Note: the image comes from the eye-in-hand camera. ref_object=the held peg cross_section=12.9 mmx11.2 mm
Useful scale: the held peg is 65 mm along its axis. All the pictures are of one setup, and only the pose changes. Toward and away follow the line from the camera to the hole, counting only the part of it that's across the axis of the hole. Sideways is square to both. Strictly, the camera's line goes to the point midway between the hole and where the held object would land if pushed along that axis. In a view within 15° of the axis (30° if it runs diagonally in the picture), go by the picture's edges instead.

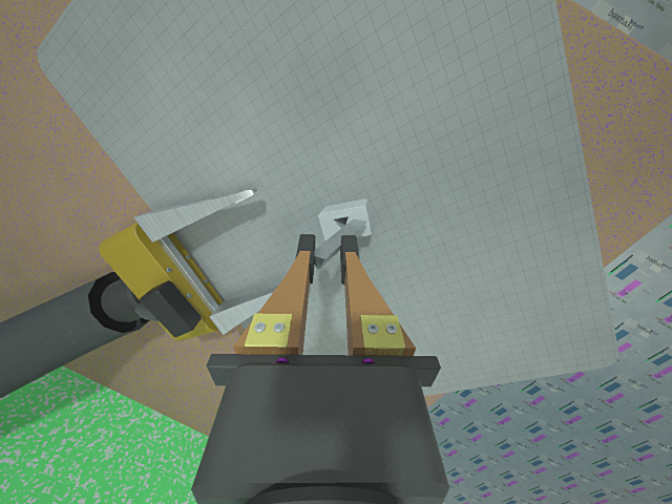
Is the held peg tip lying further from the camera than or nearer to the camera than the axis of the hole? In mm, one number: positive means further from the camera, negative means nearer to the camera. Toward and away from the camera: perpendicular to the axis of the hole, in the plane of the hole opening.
-7.2
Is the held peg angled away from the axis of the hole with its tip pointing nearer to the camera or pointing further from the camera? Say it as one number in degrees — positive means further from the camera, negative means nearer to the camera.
-12
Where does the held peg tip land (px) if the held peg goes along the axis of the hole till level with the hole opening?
[360, 221]

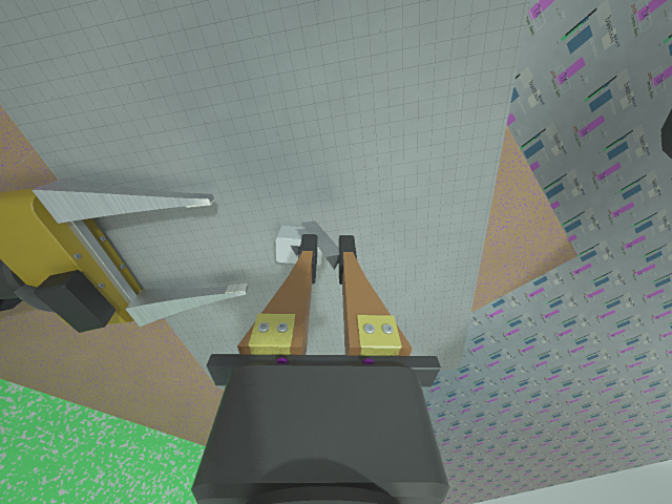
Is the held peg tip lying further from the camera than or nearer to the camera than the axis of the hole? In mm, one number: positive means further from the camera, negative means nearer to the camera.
-29.1
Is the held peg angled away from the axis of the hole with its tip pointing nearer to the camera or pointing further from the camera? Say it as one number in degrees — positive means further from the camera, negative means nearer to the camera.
11
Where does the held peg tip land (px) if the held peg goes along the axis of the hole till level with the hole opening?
[308, 224]

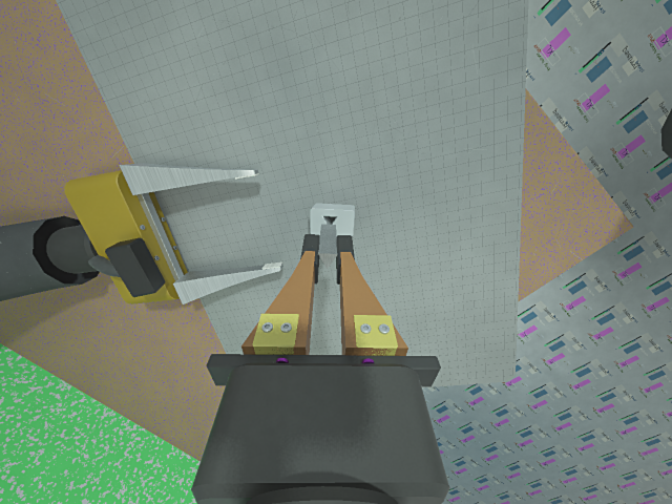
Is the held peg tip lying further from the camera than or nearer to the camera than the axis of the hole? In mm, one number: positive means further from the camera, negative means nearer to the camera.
-1.6
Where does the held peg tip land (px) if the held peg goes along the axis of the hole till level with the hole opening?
[332, 220]

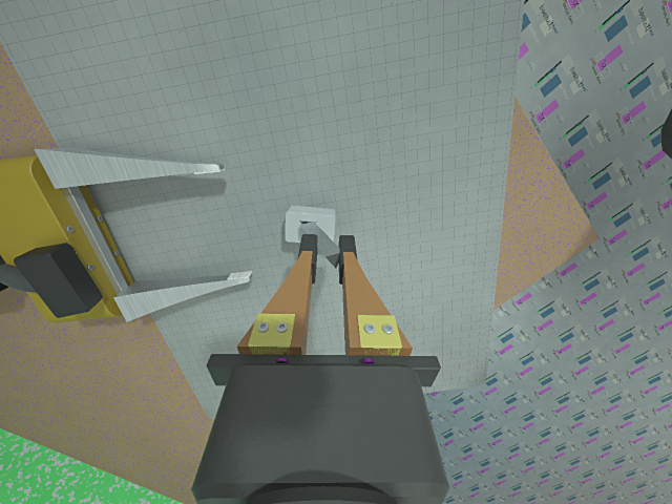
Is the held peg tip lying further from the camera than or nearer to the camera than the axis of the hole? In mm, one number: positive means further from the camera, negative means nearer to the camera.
0.0
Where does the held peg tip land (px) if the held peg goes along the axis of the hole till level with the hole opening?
[307, 226]

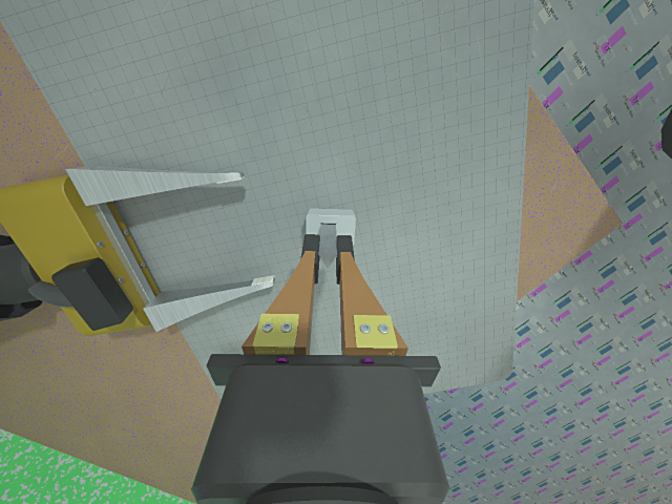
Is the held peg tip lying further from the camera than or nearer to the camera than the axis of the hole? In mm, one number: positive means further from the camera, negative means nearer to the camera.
0.0
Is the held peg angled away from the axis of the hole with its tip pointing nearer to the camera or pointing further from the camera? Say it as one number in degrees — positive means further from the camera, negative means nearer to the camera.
0
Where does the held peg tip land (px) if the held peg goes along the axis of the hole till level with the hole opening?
[328, 228]

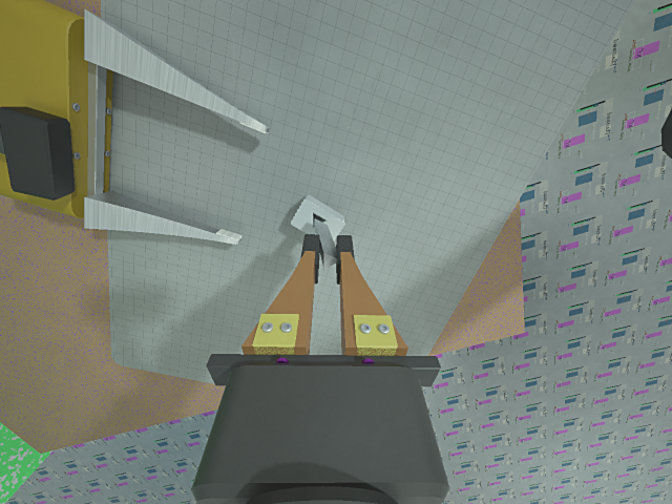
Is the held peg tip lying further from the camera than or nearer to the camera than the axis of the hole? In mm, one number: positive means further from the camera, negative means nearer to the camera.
1.1
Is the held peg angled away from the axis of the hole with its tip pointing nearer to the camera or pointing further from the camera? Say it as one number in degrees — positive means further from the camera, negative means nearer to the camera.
-3
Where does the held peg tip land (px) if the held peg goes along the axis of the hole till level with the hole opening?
[319, 222]

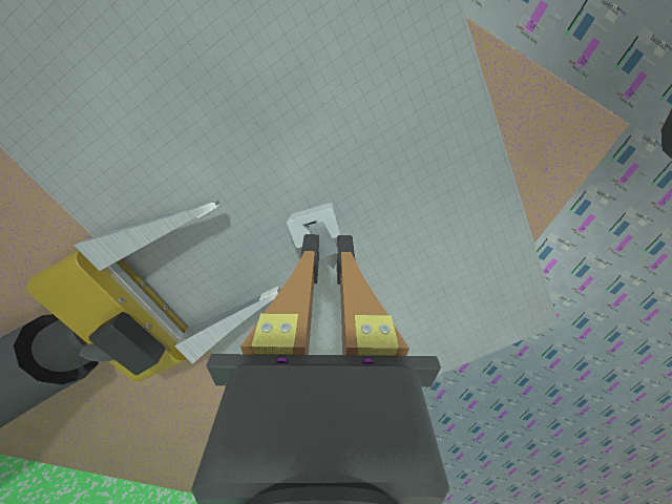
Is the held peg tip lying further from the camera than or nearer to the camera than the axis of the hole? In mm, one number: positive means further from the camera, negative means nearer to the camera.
-3.4
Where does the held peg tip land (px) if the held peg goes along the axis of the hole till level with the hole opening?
[317, 224]

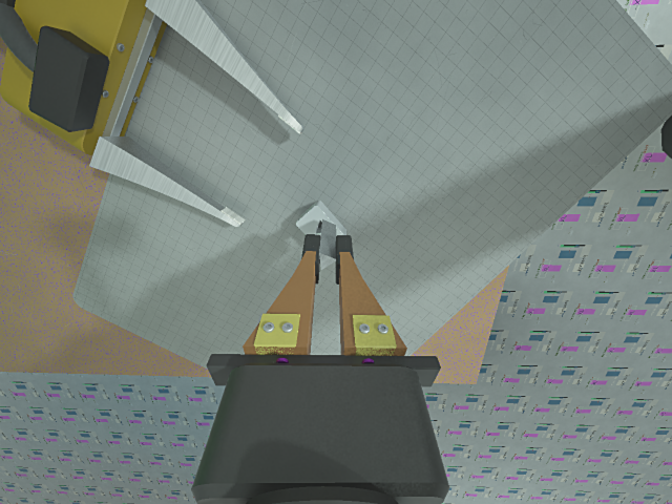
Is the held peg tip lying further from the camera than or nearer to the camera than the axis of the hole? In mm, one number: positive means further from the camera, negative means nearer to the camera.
-7.4
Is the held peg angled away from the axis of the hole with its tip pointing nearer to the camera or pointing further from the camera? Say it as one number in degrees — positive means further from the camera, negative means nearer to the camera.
-2
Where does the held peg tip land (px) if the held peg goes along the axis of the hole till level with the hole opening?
[328, 222]
